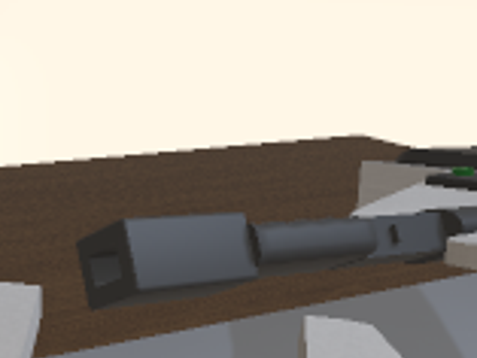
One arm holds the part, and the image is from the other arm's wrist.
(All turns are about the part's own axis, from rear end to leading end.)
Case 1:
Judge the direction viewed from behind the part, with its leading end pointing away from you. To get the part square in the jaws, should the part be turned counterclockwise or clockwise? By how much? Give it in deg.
23.9 deg counterclockwise
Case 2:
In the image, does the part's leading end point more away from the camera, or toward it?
Toward
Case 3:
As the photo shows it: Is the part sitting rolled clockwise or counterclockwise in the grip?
Counterclockwise
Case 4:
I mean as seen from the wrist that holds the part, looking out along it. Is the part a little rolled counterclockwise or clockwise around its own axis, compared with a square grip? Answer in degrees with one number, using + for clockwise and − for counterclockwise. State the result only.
23.9
